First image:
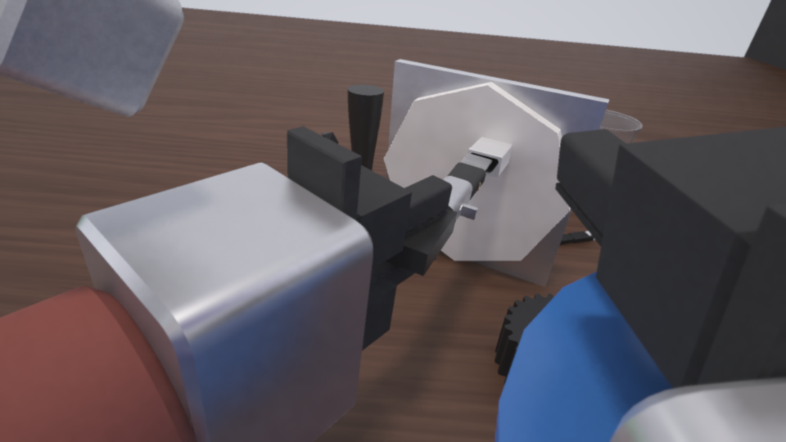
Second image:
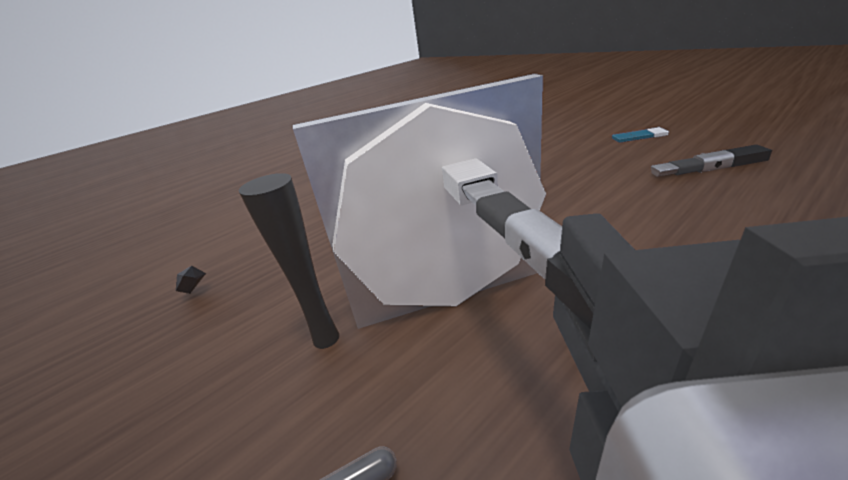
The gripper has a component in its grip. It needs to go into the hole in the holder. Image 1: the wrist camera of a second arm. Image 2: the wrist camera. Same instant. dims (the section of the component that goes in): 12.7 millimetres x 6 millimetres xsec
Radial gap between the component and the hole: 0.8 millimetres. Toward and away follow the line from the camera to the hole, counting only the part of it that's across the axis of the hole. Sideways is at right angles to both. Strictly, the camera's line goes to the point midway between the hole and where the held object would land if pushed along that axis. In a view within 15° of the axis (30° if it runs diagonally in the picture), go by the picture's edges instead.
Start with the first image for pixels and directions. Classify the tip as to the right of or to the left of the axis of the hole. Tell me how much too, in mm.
left, 1.7 mm
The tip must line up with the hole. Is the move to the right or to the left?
right
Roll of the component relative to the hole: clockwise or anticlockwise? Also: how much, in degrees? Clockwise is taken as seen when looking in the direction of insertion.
clockwise, 3 degrees
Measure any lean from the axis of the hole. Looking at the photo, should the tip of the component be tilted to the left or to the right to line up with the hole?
To the right.
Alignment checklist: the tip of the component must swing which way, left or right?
right
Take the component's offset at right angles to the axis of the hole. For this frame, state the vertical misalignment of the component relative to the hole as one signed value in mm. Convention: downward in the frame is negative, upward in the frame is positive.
+1.1 mm
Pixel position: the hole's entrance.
(482, 163)
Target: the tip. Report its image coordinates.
(478, 161)
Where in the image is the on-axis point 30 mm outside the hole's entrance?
(462, 186)
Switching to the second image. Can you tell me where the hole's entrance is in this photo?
(478, 189)
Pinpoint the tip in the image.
(476, 189)
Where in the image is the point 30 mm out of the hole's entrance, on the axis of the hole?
(512, 219)
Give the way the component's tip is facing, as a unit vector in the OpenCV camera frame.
[-0.32, -0.46, 0.83]
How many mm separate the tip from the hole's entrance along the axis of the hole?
1.7 mm
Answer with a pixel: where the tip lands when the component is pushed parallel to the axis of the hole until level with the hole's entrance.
(474, 188)
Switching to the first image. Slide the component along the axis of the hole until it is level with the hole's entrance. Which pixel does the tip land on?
(479, 160)
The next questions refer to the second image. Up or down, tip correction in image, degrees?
Up 2°
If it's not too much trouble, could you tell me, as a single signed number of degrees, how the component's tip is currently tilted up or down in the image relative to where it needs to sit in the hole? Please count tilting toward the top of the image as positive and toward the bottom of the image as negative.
-2°
